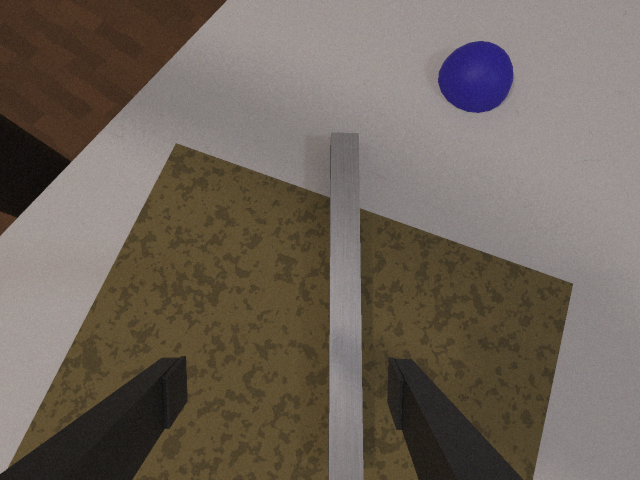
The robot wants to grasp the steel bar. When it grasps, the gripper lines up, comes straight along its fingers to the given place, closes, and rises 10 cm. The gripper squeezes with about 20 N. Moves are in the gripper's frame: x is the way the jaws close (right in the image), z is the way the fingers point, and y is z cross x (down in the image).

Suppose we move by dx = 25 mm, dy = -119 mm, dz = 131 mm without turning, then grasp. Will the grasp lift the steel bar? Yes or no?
No

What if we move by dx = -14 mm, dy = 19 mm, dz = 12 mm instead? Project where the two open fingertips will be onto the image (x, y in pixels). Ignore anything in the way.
[162, 409] and [341, 410]

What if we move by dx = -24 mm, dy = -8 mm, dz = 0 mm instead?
[111, 353] and [313, 354]

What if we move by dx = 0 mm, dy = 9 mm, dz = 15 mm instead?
[202, 380] and [379, 381]

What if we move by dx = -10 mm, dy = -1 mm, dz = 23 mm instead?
[182, 348] and [351, 349]
